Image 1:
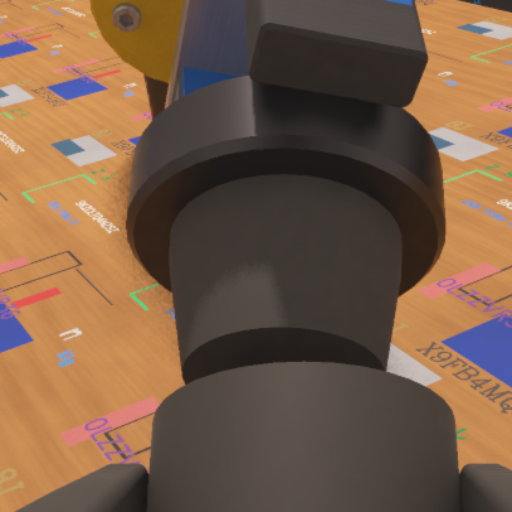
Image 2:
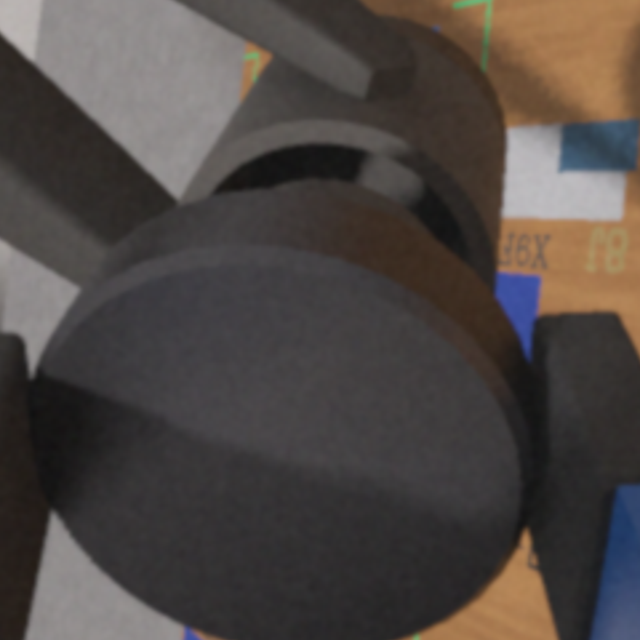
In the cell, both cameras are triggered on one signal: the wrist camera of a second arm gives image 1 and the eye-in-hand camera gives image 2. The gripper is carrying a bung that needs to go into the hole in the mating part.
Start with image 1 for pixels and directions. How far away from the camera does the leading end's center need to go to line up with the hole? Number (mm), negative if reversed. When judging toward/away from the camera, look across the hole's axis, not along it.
-0.6
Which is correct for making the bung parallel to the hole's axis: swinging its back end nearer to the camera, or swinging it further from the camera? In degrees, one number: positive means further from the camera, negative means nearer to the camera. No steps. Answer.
-1
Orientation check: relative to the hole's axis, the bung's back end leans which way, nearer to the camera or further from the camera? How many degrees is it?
1° further
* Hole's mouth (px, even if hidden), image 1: [304, 430]
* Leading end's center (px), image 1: [283, 378]
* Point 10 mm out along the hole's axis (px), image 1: [304, 352]
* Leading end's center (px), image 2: [328, 292]
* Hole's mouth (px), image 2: [328, 276]
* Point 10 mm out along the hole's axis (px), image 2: [311, 327]
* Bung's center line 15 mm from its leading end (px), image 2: [301, 380]
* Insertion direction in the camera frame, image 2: [0.20, -0.47, 0.86]
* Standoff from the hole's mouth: 6.9 mm
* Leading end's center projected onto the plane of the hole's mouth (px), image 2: [339, 258]
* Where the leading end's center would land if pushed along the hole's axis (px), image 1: [283, 432]
